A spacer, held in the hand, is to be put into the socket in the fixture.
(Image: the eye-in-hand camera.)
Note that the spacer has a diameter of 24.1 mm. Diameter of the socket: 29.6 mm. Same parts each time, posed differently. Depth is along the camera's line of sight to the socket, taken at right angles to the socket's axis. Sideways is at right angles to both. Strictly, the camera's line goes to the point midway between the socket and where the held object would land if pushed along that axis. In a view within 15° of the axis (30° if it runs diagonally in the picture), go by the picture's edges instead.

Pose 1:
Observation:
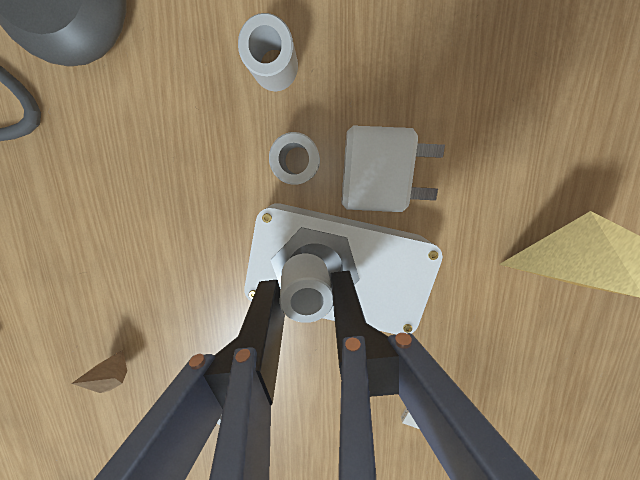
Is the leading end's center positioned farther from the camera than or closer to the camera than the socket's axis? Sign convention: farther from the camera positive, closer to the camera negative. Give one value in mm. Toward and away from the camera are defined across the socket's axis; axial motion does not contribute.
1.6
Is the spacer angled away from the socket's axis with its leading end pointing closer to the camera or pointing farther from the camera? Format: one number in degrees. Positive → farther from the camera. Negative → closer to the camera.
-8
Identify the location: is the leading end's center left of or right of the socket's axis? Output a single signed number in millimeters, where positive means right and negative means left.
-5.1

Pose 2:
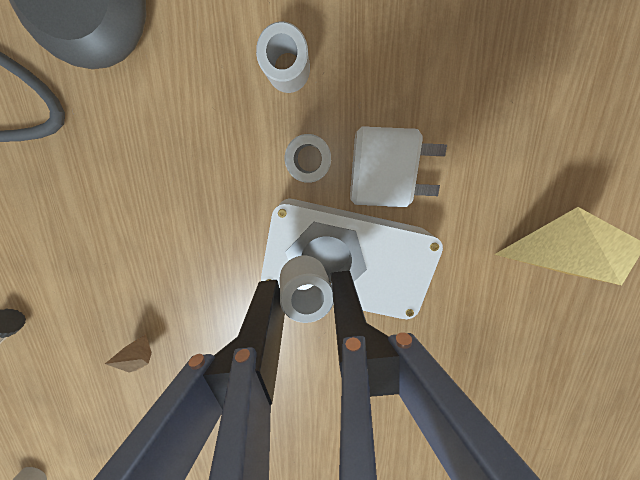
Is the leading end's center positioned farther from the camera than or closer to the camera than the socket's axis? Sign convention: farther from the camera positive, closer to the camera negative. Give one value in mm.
3.2
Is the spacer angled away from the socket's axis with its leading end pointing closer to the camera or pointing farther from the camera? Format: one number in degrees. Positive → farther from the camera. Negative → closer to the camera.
1
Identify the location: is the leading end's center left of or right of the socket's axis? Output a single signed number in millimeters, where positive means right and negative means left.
-12.1

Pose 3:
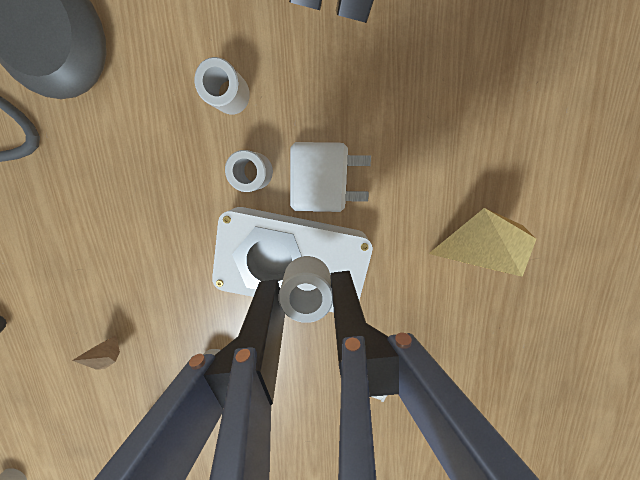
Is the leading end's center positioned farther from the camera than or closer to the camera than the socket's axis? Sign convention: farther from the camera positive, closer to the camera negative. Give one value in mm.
-11.8
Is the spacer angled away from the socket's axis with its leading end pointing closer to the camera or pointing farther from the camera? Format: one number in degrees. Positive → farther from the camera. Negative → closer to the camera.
1
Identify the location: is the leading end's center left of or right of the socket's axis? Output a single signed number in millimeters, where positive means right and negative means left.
23.8

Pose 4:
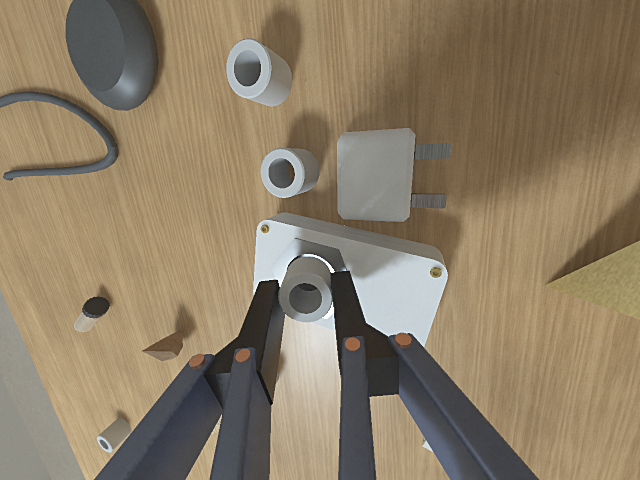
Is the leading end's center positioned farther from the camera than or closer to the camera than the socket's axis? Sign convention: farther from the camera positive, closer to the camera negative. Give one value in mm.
-2.4
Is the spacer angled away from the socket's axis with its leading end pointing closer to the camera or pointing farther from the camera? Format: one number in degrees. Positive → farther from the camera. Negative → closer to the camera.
14

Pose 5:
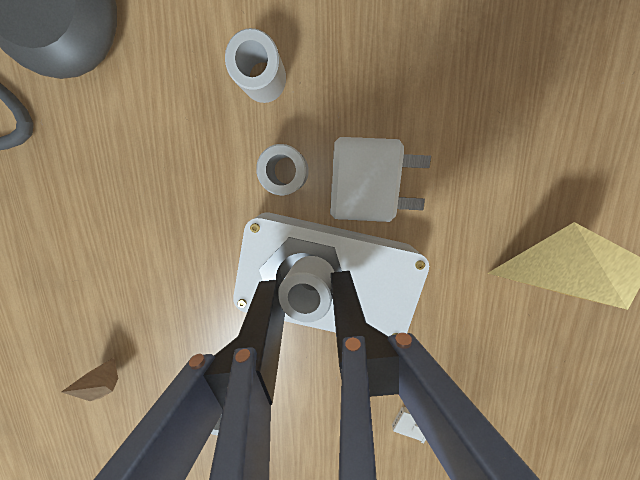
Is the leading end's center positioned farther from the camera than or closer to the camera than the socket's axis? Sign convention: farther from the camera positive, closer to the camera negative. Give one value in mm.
-2.9
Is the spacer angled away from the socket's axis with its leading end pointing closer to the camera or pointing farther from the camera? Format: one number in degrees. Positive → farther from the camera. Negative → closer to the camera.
-2
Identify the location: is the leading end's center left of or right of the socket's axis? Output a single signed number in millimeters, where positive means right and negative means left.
4.6

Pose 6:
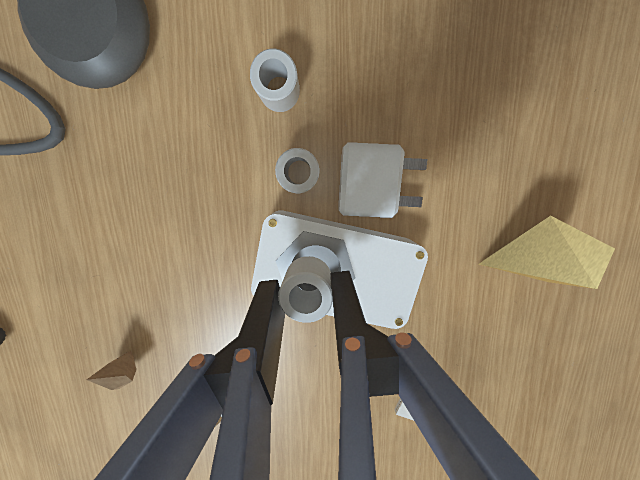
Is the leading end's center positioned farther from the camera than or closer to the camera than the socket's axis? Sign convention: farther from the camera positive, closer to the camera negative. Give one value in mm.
-1.4
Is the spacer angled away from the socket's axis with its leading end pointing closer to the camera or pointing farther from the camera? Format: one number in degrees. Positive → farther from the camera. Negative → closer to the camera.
-2
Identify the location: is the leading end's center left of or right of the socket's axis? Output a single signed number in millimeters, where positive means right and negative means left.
-3.8

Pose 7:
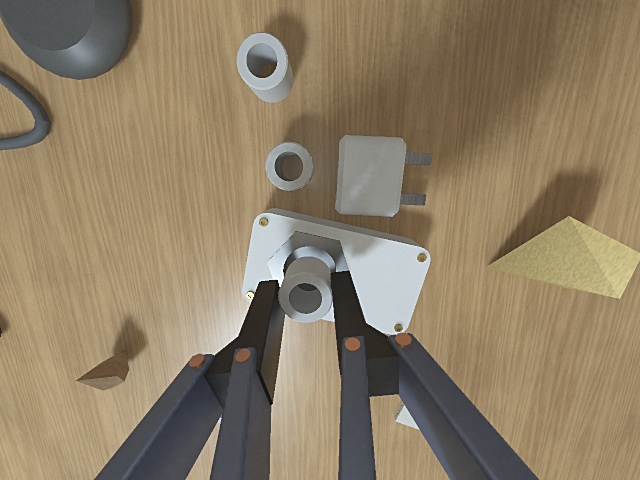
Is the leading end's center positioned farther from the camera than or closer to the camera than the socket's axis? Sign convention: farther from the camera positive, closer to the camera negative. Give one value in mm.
0.0
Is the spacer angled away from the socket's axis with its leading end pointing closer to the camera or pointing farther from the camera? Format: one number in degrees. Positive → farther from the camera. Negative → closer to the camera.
0
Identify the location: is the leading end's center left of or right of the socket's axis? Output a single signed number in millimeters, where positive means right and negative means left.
0.0

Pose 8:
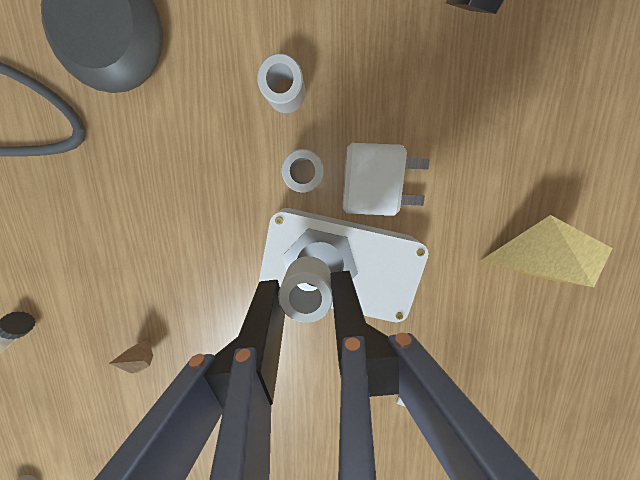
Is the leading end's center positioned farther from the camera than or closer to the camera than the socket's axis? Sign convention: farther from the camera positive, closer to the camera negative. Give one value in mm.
-1.4
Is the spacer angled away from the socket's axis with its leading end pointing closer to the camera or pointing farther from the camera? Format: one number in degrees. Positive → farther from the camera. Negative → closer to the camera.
0
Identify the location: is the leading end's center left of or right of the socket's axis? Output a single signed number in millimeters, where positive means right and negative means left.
-5.6
